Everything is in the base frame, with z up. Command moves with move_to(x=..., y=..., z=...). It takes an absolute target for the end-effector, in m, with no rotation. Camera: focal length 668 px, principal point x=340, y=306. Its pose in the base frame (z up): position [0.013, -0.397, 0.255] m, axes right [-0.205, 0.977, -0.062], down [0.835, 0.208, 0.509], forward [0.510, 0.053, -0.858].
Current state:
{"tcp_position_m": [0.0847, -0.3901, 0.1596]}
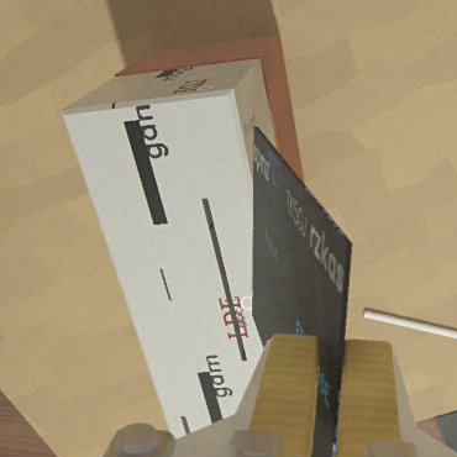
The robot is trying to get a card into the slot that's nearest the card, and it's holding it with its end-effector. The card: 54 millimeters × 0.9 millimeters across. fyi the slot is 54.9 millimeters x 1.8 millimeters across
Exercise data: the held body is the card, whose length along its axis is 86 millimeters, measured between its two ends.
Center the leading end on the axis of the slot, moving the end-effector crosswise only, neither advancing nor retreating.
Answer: move_to(x=0.1076, y=-0.3962, z=0.1596)
